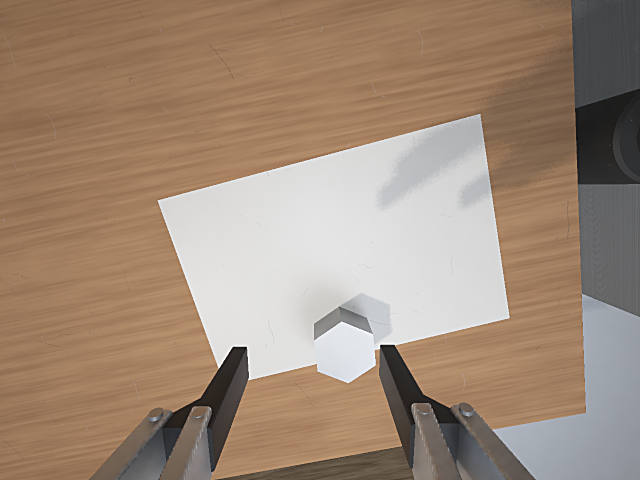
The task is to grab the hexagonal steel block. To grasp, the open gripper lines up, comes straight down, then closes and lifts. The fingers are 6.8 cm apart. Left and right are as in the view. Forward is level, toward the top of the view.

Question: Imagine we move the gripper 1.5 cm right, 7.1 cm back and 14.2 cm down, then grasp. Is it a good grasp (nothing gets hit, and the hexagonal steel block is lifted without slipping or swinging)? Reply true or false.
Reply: false

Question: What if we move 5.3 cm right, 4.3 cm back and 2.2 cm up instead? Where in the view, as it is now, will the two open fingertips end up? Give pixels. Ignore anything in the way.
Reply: (354, 473) and (498, 470)

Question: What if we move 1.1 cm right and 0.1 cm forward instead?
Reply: (270, 360) and (401, 358)

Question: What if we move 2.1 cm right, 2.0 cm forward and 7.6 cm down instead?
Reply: (298, 278) and (386, 277)

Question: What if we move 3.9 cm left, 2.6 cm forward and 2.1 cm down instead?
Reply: (187, 299) and (306, 297)
